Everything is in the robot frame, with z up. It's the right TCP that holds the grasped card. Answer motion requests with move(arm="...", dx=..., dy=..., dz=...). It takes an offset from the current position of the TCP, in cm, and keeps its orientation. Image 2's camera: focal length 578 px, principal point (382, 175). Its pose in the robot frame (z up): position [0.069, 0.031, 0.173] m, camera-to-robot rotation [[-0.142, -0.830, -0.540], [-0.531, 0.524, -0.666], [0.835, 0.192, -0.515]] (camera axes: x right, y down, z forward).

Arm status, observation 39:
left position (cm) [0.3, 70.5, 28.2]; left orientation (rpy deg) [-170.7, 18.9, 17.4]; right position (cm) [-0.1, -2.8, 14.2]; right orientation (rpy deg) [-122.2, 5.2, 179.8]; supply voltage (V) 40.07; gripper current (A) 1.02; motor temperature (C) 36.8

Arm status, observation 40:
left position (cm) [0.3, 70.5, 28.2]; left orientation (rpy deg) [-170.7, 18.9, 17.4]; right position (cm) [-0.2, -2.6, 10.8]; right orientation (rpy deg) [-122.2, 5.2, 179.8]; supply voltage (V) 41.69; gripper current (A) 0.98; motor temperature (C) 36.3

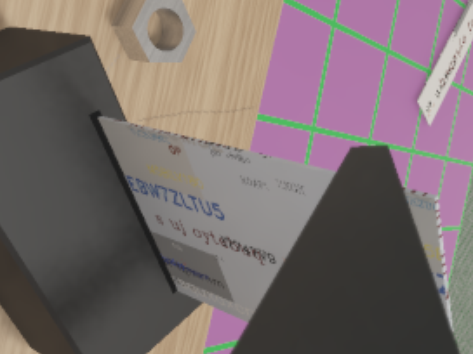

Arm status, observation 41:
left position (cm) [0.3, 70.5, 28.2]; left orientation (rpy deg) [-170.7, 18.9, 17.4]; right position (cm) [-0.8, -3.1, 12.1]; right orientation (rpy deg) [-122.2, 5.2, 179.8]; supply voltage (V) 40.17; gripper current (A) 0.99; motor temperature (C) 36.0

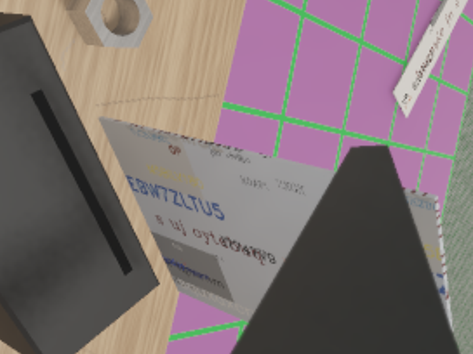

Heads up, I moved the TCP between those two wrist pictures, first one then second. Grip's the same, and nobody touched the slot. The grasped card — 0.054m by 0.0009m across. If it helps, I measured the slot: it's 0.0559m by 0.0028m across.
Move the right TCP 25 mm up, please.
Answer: move(arm="right", dx=0.0, dy=0.0, dz=2.5)
